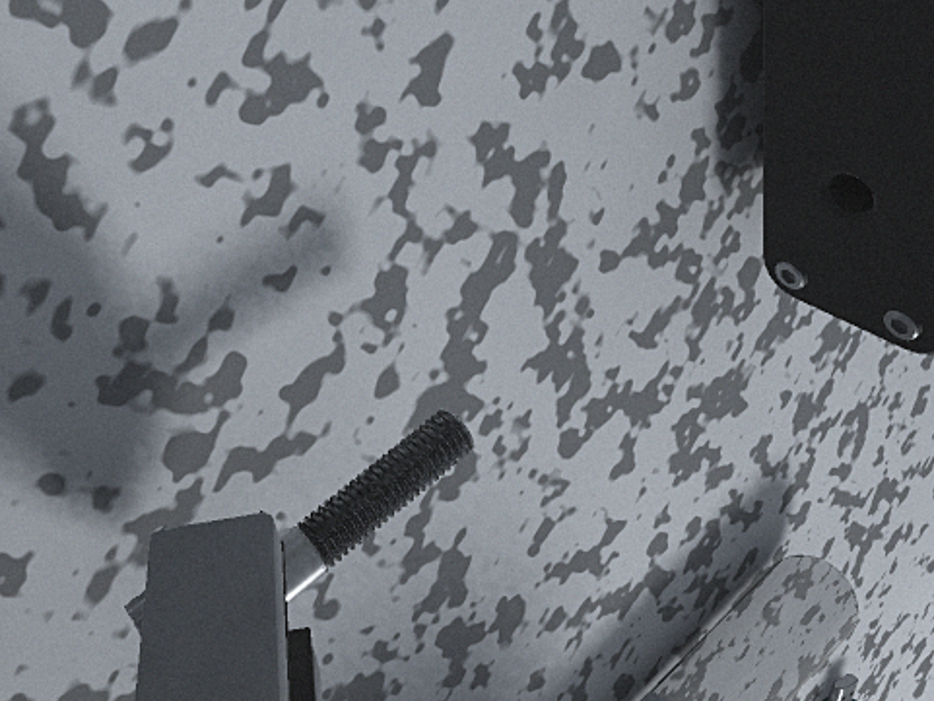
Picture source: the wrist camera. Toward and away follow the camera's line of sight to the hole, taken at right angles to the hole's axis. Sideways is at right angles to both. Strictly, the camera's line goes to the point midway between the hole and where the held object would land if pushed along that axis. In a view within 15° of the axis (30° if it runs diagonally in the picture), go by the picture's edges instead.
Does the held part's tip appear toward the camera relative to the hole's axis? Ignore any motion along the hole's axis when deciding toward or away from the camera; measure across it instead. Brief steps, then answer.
Tip at (457, 428), hole at (847, 197)
Gap along the axis ≈ 66.2 mm
Pushed straight in, it lands at (808, 184)
Its miss has a component of 19.0 px away from the camera
Scale that way ≈ 5.44 px/mm
Offset = 19.0 / 5.44 = 3.5 mm
Answer: No
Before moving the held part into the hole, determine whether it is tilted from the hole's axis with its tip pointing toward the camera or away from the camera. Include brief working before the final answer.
If it were straight, the held part would be seen about 67° from end-on
It's seen about 70° from end-on
Its tail end leans 70 - 67 = 3° away from the camera, so its tip points toward the camera
Answer: Toward
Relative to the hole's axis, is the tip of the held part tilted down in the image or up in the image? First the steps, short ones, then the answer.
Tip at (457, 428)
20 mm back along its center line: (326, 535)
If it were straight, that would be at (321, 524)
The difference has a component of 12.4 px down in the image
At about 9.76 px/mm, that's 12.4 / 9.76 = 1.3 mm
Its tail end leans asin(1.3 / 20) = 4° that way, so its tip points up in the image
Answer: Up
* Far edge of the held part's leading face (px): (451, 434)
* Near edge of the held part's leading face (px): (464, 423)
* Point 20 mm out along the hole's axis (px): (753, 264)
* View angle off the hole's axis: 44°
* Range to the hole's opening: 16.2 cm
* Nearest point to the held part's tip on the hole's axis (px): (490, 454)
